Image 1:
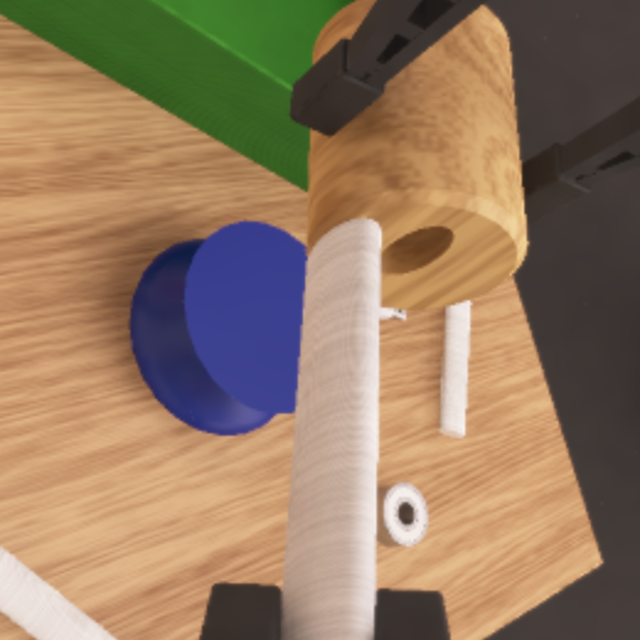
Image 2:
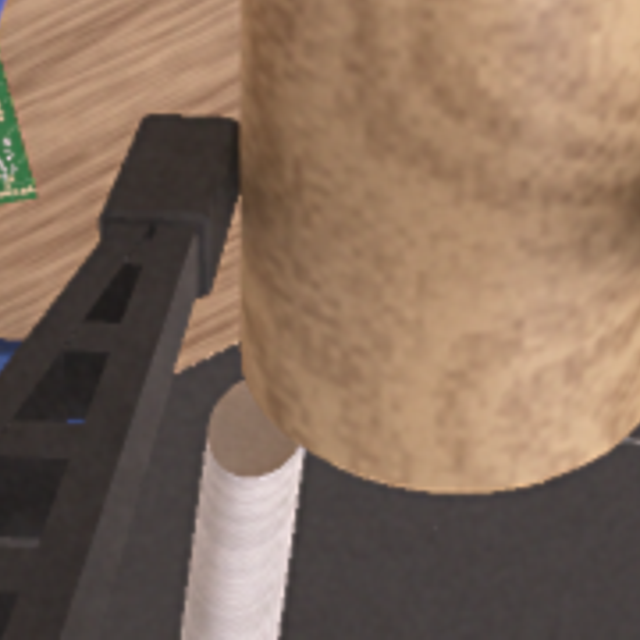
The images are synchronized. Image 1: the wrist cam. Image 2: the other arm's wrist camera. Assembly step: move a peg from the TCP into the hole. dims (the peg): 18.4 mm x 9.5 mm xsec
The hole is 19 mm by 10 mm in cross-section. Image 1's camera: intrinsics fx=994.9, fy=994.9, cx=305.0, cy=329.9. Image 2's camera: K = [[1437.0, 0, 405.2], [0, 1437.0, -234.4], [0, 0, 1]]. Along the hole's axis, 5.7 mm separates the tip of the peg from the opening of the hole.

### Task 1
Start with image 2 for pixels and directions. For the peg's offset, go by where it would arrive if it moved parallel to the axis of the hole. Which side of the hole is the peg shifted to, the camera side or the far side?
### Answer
The far side, 0.9 mm.
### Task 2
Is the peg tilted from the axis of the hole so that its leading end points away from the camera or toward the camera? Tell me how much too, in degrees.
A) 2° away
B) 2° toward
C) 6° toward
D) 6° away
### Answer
D
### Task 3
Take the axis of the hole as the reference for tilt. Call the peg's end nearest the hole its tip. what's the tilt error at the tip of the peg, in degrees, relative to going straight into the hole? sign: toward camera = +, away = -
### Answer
-6°
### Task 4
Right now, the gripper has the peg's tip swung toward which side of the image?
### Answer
Right
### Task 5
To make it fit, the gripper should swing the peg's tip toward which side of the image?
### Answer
Left
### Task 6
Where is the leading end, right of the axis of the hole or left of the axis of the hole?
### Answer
left
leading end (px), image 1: (343, 250)
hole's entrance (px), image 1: (414, 251)
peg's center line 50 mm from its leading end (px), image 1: (330, 516)
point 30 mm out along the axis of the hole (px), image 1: (418, 403)
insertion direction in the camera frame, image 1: [0.03, -0.89, 0.46]
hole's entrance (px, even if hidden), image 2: (422, 377)
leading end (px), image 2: (258, 423)
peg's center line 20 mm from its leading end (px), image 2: (233, 612)
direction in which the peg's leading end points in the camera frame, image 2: [0.14, -0.99, -0.10]
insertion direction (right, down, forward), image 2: [0.02, -0.98, -0.21]
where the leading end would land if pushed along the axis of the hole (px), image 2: (258, 371)
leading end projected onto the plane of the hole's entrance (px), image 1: (343, 222)
